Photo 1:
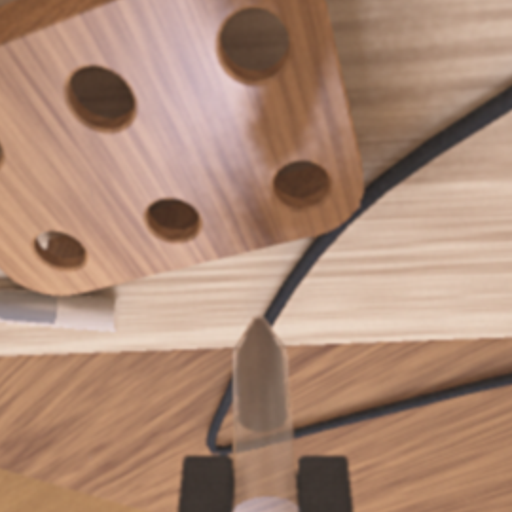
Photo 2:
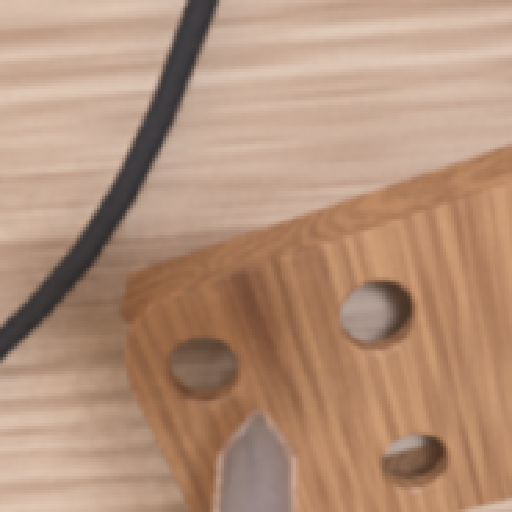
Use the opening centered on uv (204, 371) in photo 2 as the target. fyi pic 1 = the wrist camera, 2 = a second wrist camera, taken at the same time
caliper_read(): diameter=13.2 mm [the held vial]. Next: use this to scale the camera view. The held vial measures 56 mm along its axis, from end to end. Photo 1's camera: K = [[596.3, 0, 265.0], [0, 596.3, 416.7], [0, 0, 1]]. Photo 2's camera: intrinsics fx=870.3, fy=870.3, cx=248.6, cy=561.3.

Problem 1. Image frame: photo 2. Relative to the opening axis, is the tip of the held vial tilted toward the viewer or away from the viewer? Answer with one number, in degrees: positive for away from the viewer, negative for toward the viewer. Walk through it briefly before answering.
If it were straight, the held vial would be seen about 32° from end-on
It's seen about 39° from end-on
Its back end leans 39 - 32 = 7° away from the viewer, so its tip points toward the viewer
Answer: -7
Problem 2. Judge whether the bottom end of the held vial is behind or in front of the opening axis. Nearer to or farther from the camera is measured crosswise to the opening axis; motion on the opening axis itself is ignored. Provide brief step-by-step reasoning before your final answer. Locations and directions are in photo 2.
Photo 2: tip at [259, 417], opening at [204, 371]
Photo 1: tip at [258, 319], opening at [301, 187]
Let g be the gap along the axis, d the offset away from photo 2's camera, and s the offset to the right in photo 2
s ≈ 11.0 mm
In photo 2 it looks 7.2 mm out along the axis: 0.48 g + 0.87 d - 0.05 s = 7.2
In photo 1 it looks 31.4 mm out along the axis: 0.63 g - 0.77 d - 0.09 s = 31.4
Solving: g = 37.2 mm, d = -11.6 mm
Answer: In front
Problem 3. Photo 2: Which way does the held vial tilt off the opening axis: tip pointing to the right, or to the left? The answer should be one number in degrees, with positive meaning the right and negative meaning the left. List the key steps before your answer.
Tip at [259, 417]
20 mm back along its center line: [255, 496]
If it were straight, that would be at [261, 484]
The difference has a component of 4.8 px to the left
At about 6.21 px/mm, that's 4.8 / 6.21 = 0.8 mm
Its back end leans asin(0.8 / 20) = 2° that way, so its tip points to the right
Answer: 2
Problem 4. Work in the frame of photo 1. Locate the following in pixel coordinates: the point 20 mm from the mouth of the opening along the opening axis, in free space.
[303, 239]
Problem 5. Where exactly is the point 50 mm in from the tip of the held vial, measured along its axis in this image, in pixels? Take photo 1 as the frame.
[265, 486]
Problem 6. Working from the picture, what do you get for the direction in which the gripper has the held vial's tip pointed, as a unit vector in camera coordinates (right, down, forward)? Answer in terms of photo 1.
[-0.04, -0.79, 0.61]
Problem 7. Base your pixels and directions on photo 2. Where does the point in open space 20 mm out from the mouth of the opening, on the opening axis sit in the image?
[200, 421]
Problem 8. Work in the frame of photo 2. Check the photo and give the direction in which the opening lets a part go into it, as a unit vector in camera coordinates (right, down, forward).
[-0.01, -0.66, 0.75]
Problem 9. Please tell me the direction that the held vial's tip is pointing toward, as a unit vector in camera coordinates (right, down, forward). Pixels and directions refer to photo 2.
[0.04, -0.75, 0.66]
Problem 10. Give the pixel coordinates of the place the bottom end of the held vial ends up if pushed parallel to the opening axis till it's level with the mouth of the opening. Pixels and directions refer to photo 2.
[256, 323]
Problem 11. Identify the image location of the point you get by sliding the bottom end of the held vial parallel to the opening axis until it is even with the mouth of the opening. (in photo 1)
[260, 219]
